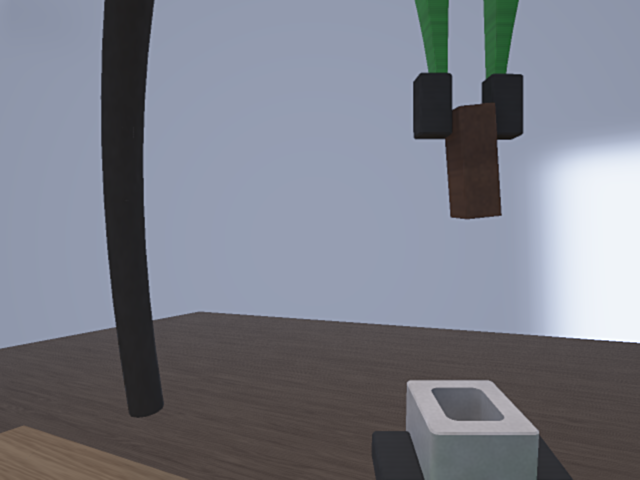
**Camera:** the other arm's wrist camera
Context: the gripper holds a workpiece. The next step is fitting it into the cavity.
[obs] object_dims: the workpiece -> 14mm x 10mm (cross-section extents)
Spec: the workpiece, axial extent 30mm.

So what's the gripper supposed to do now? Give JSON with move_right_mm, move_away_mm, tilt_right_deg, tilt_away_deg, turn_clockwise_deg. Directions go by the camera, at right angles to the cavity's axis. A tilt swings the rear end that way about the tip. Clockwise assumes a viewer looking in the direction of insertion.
{"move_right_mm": -0.6, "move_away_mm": -32.1, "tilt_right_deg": 6, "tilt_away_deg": 2, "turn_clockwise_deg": 3}
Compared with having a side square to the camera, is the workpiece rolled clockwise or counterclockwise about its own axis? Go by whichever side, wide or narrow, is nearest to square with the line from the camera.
counterclockwise
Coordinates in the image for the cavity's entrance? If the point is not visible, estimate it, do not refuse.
[465, 402]
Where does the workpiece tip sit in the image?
[474, 216]
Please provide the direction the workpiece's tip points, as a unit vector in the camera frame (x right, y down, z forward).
[0.10, 0.99, 0.10]
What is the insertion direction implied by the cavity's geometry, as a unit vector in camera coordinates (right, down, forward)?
[0.00, 0.99, 0.10]
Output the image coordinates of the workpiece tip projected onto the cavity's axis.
[471, 223]
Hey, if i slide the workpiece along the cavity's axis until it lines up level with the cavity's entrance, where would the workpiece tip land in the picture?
[469, 355]
